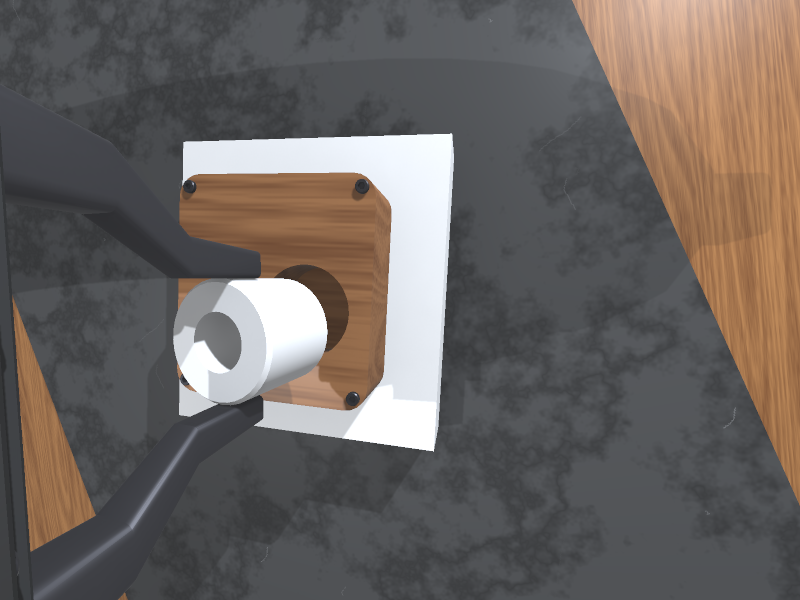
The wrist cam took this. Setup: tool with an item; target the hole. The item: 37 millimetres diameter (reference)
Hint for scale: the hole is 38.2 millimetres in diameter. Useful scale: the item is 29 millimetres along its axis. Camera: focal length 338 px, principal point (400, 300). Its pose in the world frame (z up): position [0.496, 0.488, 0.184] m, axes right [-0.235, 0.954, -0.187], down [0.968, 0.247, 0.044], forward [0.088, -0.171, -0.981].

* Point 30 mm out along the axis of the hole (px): (260, 318)

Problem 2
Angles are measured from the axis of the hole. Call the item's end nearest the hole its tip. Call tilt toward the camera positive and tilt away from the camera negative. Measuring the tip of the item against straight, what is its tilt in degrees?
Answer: +9°

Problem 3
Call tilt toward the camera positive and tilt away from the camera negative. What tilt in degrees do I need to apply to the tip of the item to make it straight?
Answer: -9°

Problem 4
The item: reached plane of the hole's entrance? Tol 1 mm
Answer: No
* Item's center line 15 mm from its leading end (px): (252, 335)
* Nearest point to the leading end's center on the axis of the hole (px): (285, 314)

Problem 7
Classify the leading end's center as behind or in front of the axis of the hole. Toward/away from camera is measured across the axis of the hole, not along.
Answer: Behind
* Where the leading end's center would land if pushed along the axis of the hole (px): (301, 324)
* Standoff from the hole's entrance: 14.4 mm
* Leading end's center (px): (283, 329)

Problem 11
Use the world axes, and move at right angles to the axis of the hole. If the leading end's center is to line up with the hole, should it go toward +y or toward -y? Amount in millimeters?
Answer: 0.3 mm -y

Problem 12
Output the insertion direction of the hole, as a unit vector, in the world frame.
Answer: [0.00, 0.00, -1.00]
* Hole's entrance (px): (304, 311)

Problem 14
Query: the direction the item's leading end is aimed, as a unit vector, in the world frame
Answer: [-0.05, 0.14, -0.99]
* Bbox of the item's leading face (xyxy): [243, 279, 327, 379]
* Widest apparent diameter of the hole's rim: 94 px
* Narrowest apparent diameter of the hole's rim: 86 px
